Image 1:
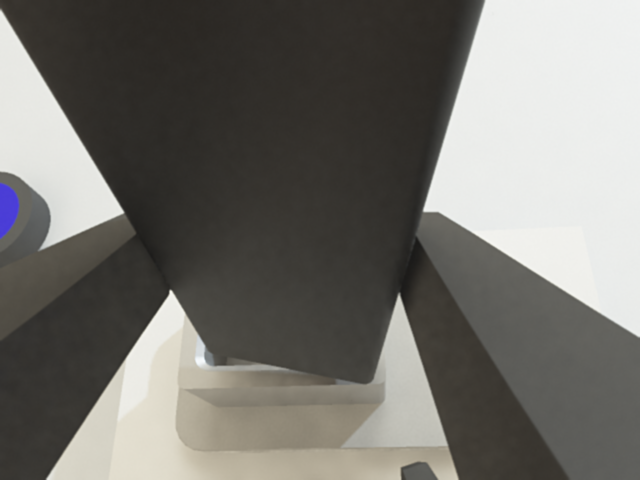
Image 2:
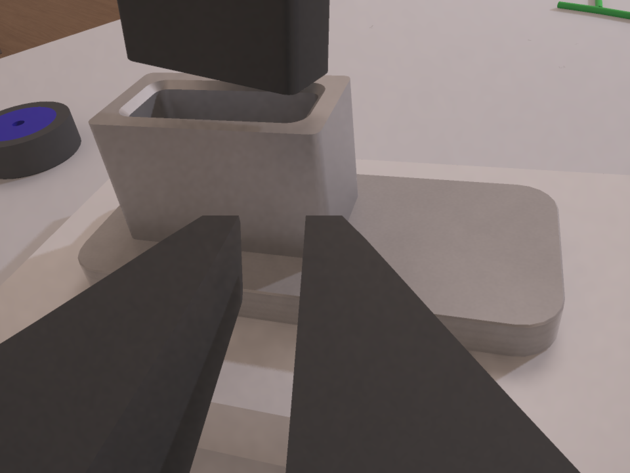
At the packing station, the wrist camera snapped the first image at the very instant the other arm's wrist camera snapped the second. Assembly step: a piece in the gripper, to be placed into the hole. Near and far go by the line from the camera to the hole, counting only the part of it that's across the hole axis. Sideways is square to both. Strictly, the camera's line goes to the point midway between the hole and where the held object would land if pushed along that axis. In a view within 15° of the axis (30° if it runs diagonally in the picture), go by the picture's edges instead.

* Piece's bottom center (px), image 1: (294, 337)
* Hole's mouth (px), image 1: (281, 331)
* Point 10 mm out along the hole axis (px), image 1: (274, 321)
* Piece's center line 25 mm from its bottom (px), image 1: (288, 299)
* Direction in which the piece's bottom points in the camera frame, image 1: [0.00, 0.49, 0.87]
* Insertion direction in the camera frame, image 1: [0.10, 0.43, 0.90]
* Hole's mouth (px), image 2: (221, 99)
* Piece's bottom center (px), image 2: (225, 65)
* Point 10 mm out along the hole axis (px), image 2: (212, 57)
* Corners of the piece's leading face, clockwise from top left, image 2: (122, 59), (171, 39), (332, 71), (293, 97)
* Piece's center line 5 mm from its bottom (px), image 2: (223, 41)
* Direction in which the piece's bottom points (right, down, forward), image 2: [-0.01, 0.81, 0.59]
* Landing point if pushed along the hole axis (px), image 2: (234, 108)
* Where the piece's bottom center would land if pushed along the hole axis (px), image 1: (299, 347)
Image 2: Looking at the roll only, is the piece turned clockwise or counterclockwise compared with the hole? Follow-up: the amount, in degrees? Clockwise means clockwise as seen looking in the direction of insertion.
12° clockwise
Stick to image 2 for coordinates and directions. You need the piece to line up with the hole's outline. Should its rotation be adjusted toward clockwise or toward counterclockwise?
It should be adjusted toward counterclockwise.
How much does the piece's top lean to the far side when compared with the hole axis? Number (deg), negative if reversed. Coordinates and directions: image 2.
1
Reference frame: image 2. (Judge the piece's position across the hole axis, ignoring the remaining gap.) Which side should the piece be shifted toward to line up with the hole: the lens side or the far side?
the far side
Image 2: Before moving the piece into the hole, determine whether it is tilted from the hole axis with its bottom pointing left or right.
Left
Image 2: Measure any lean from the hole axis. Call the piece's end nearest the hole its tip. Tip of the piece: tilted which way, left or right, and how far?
7° to the left
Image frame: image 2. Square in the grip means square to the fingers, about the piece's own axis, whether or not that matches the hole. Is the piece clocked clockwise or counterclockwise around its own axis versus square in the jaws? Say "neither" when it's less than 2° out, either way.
Clockwise
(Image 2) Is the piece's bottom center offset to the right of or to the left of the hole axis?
Right
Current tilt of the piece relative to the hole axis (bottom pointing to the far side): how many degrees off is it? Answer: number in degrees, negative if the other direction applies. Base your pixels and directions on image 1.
0
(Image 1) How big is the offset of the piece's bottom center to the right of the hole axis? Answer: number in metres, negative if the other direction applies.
0.002
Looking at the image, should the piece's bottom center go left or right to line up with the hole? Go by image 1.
Left
